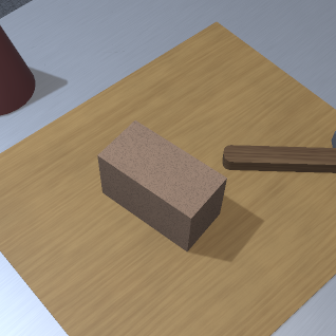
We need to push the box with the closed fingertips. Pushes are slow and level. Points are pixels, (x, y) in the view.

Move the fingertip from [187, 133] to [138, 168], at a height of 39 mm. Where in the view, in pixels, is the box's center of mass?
[161, 185]

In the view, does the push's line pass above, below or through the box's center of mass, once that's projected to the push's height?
Above it

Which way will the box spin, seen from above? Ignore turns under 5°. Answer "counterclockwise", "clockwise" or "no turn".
counterclockwise
